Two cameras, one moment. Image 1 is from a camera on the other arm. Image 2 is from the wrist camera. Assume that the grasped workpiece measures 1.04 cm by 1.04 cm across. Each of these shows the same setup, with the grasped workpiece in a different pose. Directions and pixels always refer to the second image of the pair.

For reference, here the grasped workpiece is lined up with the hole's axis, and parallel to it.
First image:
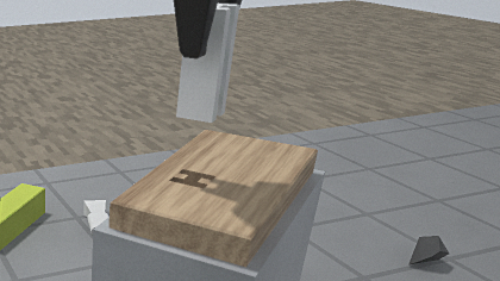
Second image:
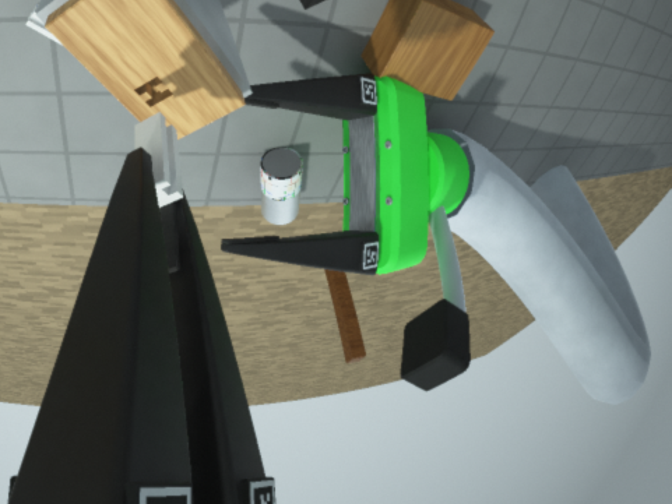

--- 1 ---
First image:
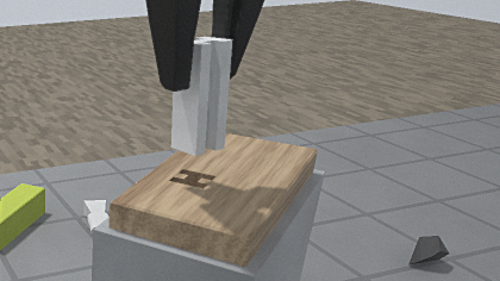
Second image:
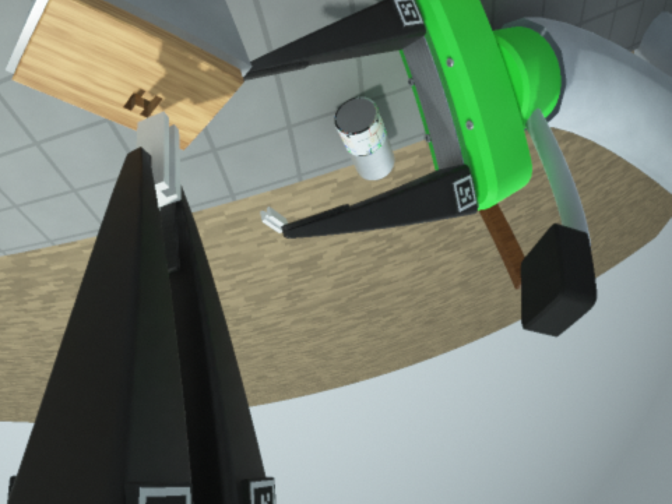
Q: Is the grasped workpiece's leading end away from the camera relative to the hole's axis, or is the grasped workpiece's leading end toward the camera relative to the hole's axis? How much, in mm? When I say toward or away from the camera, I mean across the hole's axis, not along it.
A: 1 mm away
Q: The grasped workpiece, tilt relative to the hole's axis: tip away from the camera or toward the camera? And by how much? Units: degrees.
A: 3° toward

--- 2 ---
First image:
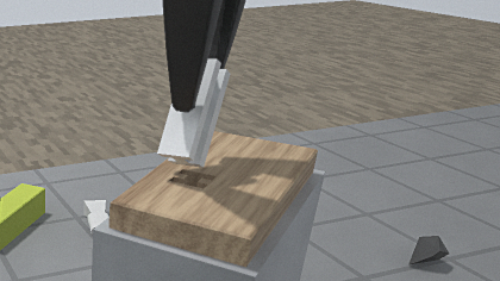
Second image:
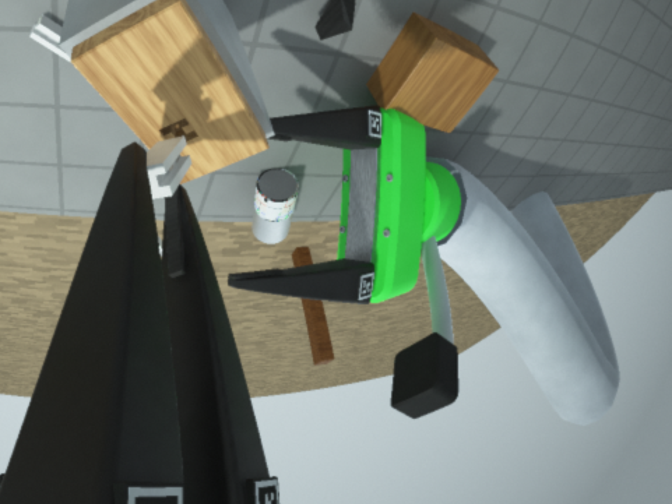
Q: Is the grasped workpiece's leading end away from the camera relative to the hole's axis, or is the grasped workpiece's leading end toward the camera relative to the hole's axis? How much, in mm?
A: 4 mm away
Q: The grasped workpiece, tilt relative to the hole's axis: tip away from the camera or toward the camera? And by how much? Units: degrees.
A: 31° away

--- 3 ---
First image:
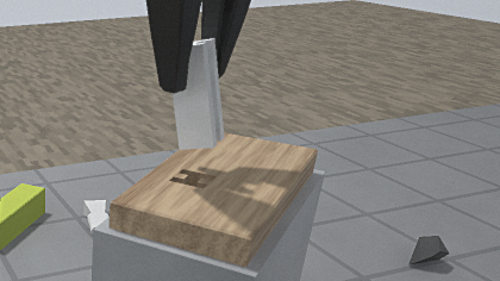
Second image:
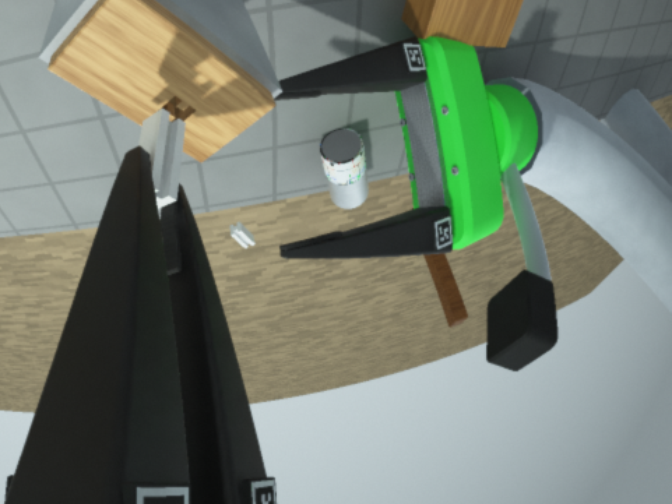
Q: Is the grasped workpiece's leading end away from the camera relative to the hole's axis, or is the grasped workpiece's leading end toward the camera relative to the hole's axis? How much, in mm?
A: 4 mm toward
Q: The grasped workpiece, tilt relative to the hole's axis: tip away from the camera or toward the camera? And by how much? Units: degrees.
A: 9° toward

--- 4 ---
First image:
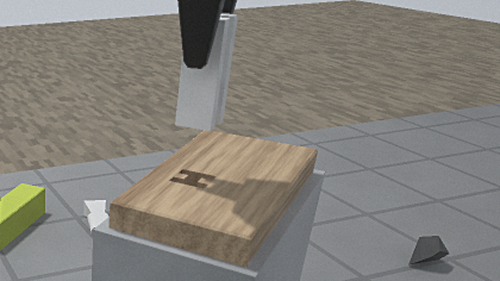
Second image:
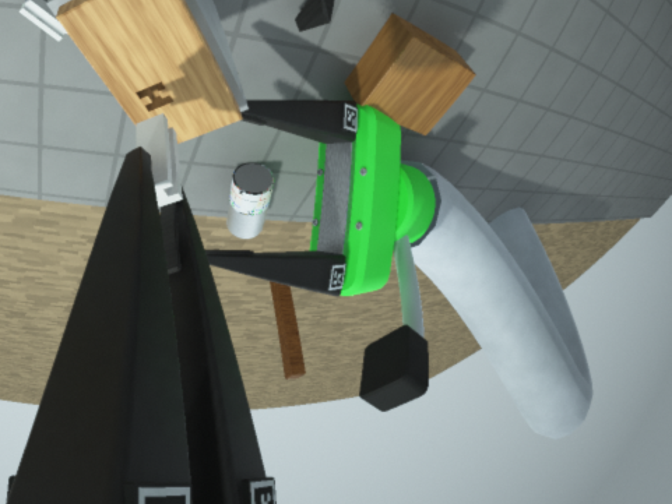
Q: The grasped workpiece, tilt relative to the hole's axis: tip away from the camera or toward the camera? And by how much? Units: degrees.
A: 1° away
